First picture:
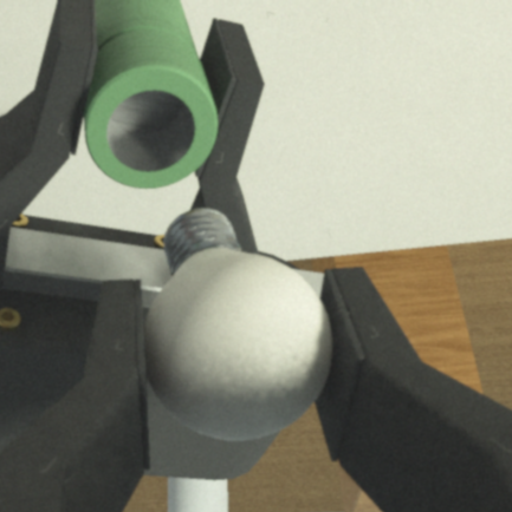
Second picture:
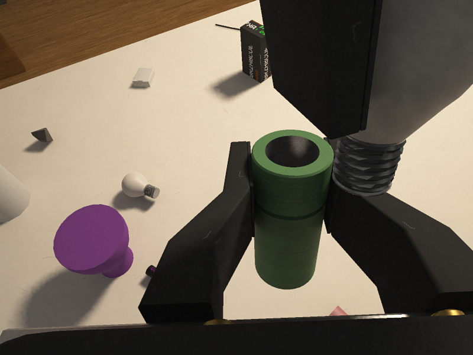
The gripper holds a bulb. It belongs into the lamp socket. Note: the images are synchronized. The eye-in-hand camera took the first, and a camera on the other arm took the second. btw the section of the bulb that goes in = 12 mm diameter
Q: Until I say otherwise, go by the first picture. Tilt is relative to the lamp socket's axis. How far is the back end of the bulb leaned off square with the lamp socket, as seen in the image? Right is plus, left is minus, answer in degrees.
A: 4°
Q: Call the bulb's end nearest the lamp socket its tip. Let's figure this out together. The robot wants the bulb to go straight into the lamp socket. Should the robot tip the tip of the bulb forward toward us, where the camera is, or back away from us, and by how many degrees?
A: Forward toward us, 3 degrees.
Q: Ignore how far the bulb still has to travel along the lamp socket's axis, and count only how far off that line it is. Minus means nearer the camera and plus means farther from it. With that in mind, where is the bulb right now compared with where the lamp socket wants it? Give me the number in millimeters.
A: +19 mm
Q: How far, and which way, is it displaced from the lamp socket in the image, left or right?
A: 4 mm right
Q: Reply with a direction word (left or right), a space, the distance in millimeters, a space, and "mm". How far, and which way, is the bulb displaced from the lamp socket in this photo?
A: right 4 mm
